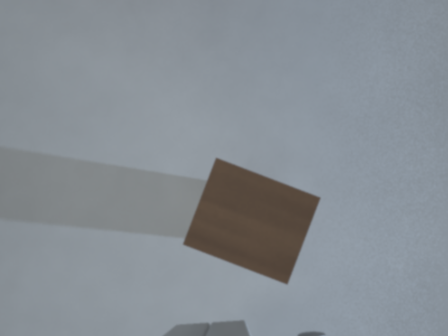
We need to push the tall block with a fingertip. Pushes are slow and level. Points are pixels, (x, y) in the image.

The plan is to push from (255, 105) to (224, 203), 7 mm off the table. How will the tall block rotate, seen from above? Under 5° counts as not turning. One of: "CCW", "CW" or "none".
CCW
